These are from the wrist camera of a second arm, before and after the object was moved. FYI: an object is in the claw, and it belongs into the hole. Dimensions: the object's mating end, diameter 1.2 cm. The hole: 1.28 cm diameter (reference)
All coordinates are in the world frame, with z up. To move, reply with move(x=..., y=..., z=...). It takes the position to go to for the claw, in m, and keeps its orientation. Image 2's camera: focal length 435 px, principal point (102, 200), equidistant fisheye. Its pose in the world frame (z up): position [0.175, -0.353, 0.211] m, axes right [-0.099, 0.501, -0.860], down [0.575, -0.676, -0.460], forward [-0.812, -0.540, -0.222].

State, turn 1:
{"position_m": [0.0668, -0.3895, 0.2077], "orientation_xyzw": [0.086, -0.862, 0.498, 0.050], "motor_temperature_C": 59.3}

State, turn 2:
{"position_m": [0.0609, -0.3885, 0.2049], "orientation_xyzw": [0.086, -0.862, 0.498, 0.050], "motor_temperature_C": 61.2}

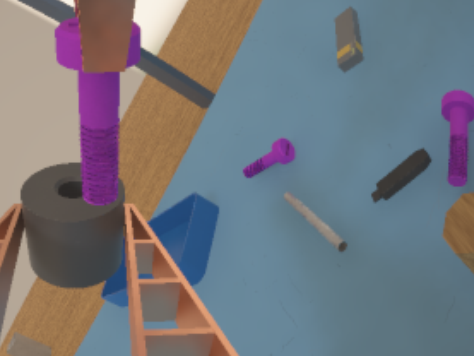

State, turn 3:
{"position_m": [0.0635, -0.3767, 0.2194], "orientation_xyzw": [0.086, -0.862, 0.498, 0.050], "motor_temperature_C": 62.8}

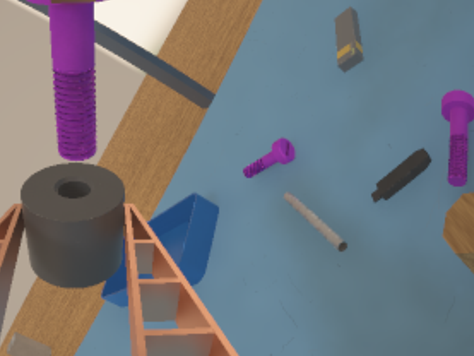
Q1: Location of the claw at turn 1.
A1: [0.0668, -0.3895, 0.2077]

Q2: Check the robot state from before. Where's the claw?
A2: [0.0635, -0.3767, 0.2194]

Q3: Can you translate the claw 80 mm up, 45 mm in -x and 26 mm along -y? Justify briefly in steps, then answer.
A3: Now at [0.0635, -0.3767, 0.2194]
Move by [-0.0450, -0.0260, 0.0800]
x: 0.0635 - 0.0450 = 0.0185
y: -0.3767 - 0.0260 = -0.4027
z: 0.2194 + 0.0800 = 0.2994
So: move(x=0.0185, y=-0.4027, z=0.2994)
